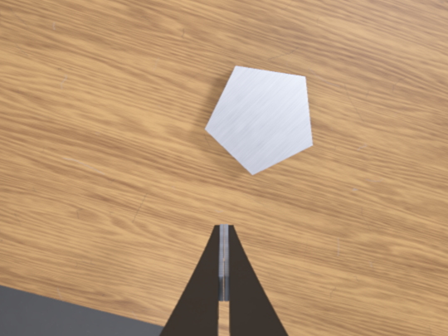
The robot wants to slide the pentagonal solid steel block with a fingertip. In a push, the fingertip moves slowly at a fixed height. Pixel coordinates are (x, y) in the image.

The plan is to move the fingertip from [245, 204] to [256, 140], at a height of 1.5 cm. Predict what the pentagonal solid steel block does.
It slides along with almost no turn.
